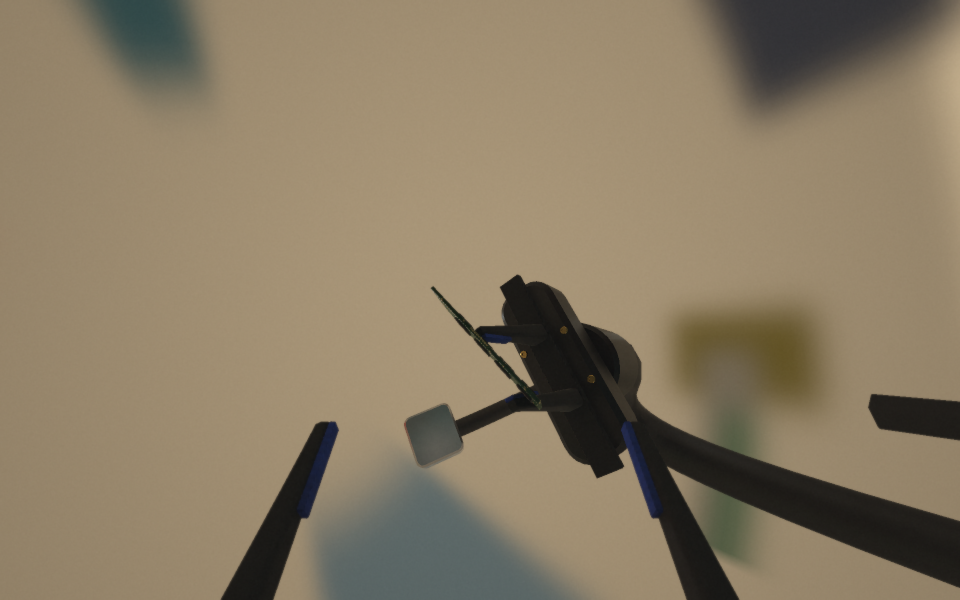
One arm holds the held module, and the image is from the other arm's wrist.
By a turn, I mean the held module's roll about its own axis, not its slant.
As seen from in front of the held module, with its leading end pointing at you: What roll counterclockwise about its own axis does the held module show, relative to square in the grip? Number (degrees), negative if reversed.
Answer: 18
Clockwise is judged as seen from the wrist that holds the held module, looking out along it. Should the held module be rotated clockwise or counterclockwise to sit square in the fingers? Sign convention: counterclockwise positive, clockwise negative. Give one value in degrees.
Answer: 18
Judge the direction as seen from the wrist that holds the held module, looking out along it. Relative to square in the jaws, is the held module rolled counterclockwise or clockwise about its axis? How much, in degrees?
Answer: clockwise, 18°
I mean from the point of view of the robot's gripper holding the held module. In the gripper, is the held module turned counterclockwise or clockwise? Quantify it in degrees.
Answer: clockwise, 18°
